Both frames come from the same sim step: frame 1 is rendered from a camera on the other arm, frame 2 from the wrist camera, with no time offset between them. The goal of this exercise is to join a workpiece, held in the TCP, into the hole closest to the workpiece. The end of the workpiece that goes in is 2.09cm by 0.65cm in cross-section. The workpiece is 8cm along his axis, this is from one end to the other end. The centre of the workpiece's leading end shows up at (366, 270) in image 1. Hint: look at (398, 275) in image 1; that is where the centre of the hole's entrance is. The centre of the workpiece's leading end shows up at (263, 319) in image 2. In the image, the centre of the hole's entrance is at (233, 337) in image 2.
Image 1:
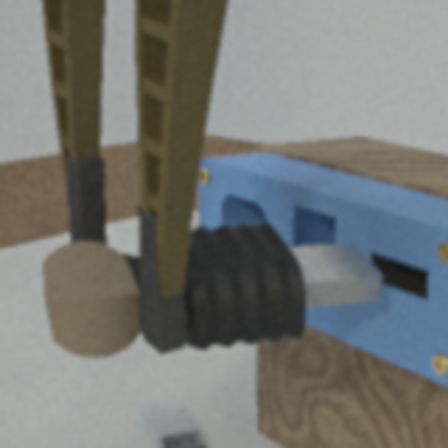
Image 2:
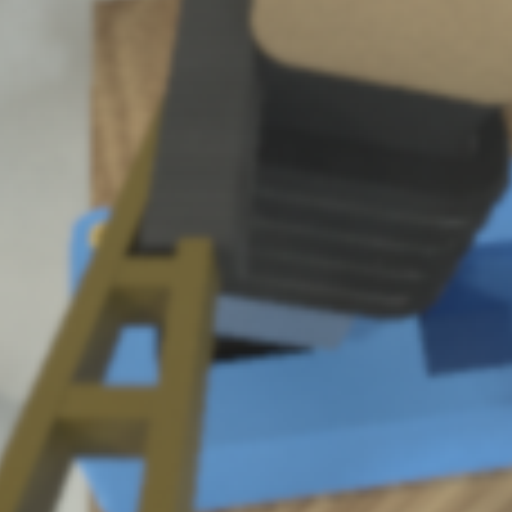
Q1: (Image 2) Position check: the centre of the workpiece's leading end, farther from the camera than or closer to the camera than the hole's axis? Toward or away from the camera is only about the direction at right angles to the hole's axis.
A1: Closer
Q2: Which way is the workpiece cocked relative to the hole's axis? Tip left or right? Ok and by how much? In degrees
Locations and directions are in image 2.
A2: 17 degrees left
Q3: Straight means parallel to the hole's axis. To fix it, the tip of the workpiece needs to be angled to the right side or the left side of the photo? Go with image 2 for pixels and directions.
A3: It needs to be angled to the right side.
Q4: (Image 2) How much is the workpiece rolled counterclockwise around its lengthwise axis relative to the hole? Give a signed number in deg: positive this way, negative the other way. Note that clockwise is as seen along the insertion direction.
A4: -9
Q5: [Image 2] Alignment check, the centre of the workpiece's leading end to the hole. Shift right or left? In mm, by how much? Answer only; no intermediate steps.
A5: 4.5 mm left
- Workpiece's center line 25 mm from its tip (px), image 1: (271, 279)
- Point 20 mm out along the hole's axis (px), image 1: (336, 288)
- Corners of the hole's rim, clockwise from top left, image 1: (371, 251), (429, 270), (427, 300), (370, 280)
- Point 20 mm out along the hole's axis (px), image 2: (218, 270)
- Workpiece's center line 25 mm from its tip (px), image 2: (307, 222)
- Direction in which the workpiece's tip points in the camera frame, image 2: [-0.30, 0.63, 0.72]
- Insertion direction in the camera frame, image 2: [-0.01, 0.62, 0.79]
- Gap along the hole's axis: 6.9 mm
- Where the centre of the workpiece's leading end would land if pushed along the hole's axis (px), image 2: (267, 341)
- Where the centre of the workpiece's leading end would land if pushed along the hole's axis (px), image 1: (386, 266)
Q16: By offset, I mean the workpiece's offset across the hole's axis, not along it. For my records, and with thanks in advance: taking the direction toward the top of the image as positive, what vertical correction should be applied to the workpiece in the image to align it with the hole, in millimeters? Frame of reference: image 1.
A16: -2.9 mm
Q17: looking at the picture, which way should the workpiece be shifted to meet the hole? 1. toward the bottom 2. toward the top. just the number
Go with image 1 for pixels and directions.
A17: 1
